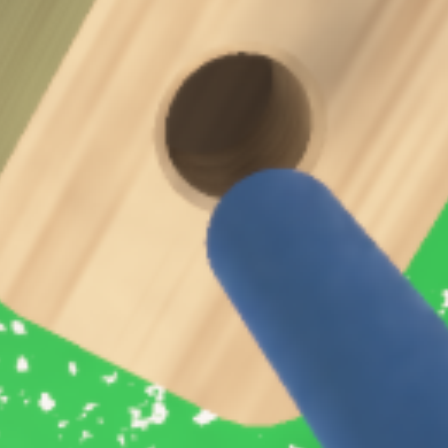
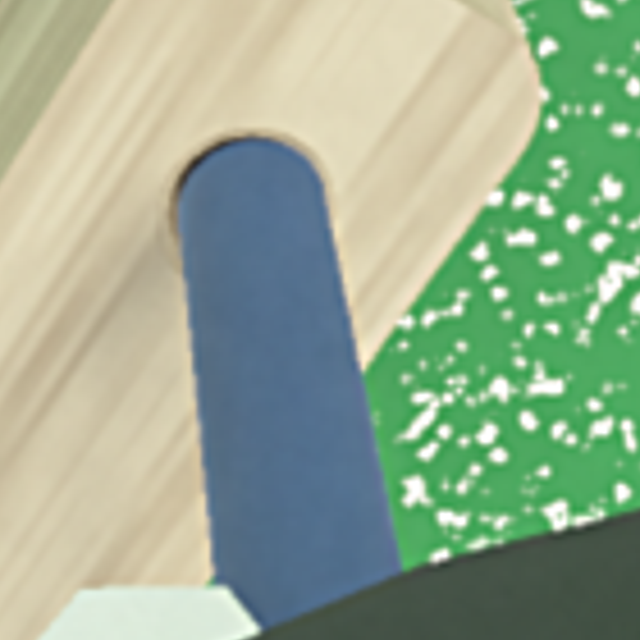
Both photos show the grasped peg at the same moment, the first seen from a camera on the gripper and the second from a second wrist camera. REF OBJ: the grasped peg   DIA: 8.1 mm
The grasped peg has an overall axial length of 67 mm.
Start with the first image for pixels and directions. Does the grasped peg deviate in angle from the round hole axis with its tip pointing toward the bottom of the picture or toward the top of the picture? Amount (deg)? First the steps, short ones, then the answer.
Tip at (273, 236)
30 mm back along its center line: (375, 372)
If it were straight, that would be at (375, 372)
The difference has a component of 0.0 px toward the bottom of the picture
At about 19.93 px/mm, that's 0.0 / 19.93 = 0.0 mm
Its rear end leans asin(0.0 / 30) = 0° that way
=> 0°
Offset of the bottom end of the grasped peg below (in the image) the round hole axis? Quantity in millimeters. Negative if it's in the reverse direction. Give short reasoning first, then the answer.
Tip at (273, 236), round hole at (240, 129)
Gap along the axis ≈ 10.1 mm
Pushed straight in, it lands at (246, 199)
Its miss has a component of 69.9 px toward the bottom of the picture
Scale that way ≈ 16.53 px/mm
Offset = 69.9 / 16.53 = 4.2 mm
=> 4.2
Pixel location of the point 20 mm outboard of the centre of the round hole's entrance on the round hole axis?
(297, 199)
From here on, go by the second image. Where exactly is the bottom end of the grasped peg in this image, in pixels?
(251, 206)
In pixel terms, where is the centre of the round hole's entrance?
(244, 213)
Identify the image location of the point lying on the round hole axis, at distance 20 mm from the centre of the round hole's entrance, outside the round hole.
(264, 349)
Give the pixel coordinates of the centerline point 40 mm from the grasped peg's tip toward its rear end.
(299, 528)
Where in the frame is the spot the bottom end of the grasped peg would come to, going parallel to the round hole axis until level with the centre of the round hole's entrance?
(241, 143)
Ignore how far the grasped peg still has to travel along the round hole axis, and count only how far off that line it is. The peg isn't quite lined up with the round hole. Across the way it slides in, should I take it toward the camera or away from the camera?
away
